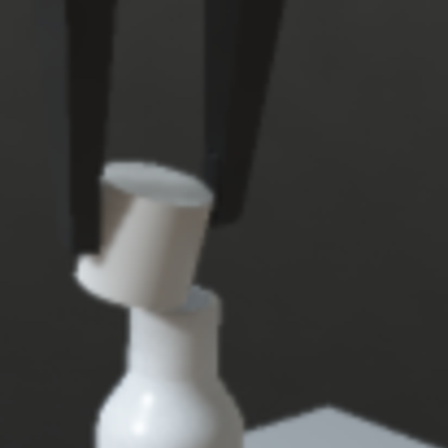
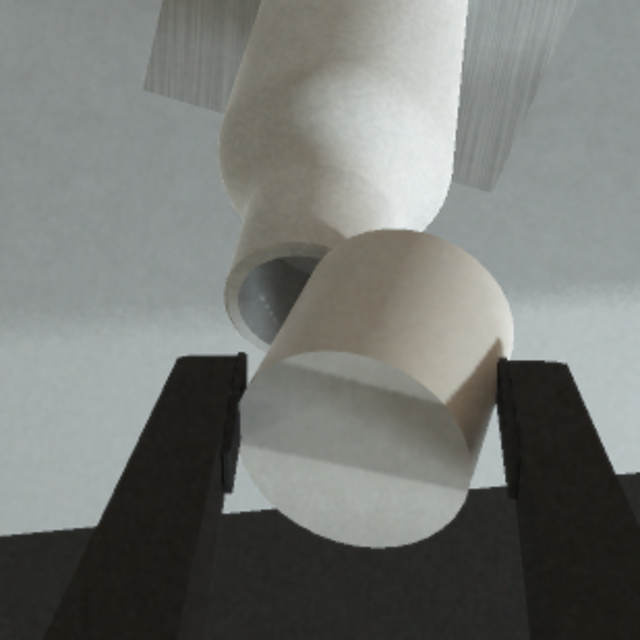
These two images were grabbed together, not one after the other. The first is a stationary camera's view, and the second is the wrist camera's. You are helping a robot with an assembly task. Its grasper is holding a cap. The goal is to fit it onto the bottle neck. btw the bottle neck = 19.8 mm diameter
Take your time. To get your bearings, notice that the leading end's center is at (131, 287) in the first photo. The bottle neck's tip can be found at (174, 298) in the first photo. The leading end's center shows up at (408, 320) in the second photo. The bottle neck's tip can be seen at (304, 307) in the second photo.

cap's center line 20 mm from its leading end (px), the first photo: (152, 203)
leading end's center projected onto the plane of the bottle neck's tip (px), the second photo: (412, 290)
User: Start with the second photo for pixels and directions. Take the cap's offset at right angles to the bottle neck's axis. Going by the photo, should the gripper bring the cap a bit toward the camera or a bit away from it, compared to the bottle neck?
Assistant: A bit away from the camera, 6 mm.
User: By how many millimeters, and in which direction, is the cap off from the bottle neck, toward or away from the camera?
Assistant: 6 mm toward the camera
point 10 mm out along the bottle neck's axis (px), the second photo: (292, 364)
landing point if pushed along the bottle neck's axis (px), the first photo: (130, 310)
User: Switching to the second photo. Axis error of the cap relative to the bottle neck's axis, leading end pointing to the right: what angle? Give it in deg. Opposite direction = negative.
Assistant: 10
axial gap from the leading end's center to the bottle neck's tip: 5 mm
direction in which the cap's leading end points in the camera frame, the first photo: [-0.18, 0.92, 0.36]
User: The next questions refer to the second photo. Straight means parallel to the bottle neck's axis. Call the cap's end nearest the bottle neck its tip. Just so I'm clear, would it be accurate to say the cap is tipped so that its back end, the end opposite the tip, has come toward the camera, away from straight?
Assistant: Yes
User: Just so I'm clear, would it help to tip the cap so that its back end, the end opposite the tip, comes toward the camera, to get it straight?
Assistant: No
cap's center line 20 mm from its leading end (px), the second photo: (362, 425)
